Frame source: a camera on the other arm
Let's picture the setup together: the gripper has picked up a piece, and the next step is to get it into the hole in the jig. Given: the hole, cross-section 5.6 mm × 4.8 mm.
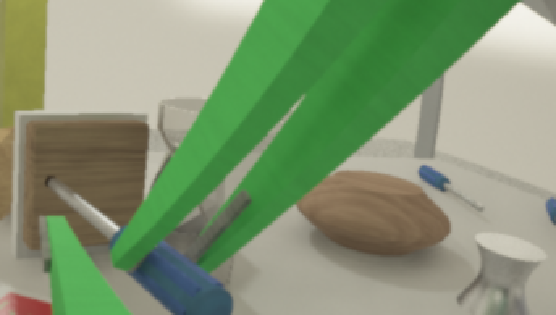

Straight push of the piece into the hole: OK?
Yes. It's lined up and straight, so slide it straight in.
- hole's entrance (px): (50, 181)
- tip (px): (53, 183)
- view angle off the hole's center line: 24°
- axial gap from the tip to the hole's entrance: 3.3 mm
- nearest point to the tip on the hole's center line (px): (53, 183)
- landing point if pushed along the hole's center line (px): (50, 181)
